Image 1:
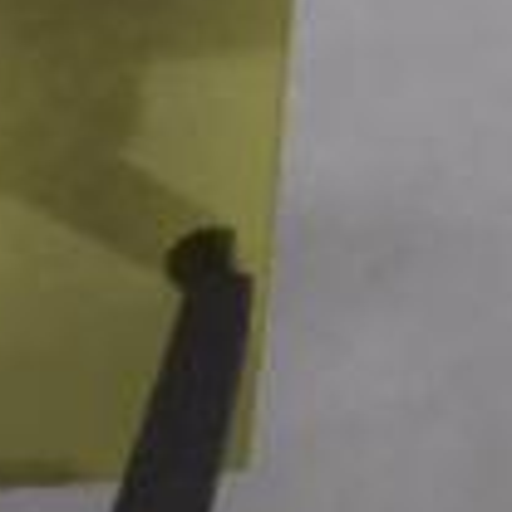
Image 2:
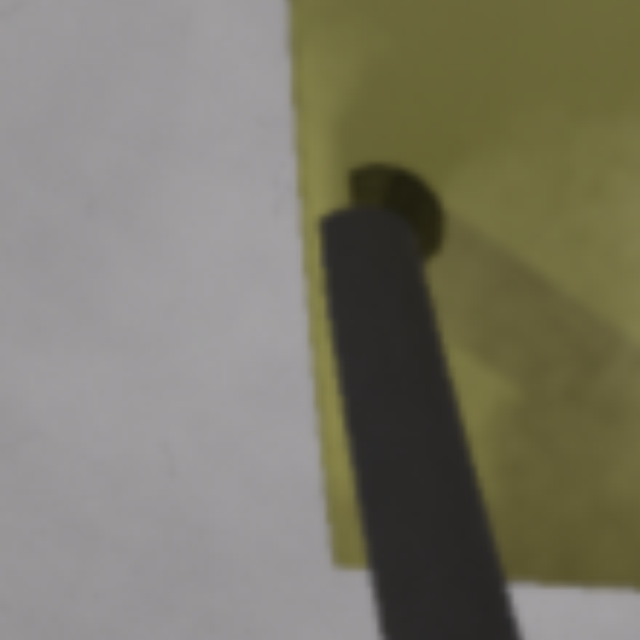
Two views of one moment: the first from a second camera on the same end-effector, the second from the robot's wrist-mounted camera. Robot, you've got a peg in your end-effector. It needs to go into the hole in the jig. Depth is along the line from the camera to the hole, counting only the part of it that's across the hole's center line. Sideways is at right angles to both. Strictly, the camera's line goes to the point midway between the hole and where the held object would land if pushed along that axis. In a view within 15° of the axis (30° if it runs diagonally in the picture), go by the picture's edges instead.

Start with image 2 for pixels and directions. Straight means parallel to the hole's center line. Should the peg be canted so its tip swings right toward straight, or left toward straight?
Right
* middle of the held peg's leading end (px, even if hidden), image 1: (227, 304)
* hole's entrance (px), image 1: (208, 262)
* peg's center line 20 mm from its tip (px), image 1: (207, 381)
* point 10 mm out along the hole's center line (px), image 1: (222, 303)
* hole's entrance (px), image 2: (385, 220)
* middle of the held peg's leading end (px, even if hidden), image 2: (356, 255)
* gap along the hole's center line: 9.4 mm
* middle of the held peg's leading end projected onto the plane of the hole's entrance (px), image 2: (377, 213)
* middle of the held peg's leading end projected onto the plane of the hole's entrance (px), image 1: (213, 265)
